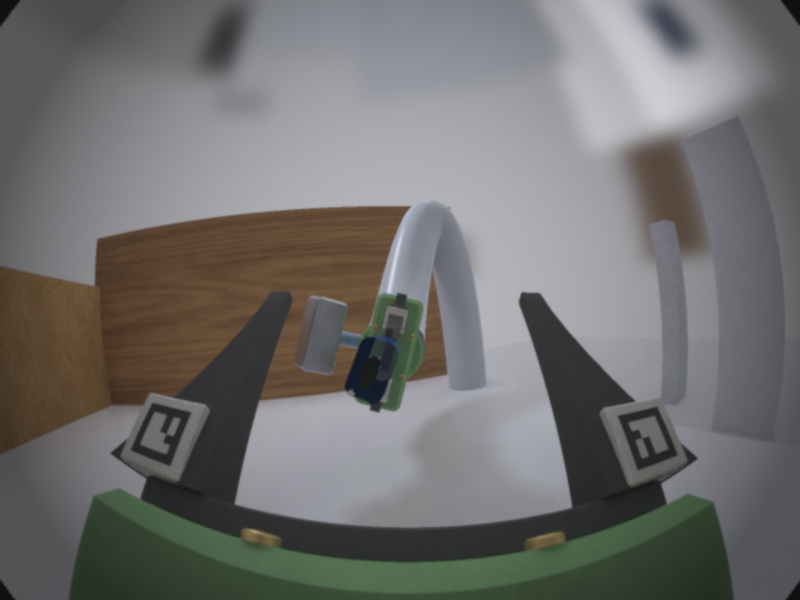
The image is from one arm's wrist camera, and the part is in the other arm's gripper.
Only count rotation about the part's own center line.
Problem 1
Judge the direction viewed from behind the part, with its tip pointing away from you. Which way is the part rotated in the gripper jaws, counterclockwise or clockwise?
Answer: counterclockwise
